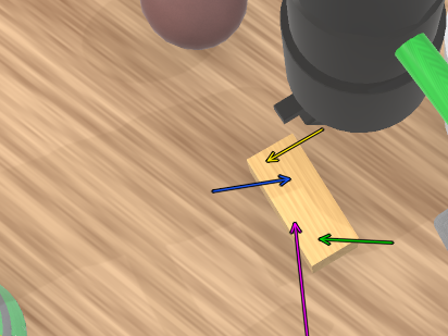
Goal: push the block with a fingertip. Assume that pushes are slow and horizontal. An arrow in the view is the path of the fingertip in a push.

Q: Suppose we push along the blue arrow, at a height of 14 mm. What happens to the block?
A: It slides, and turns clockwise by about 35° (seen from above).
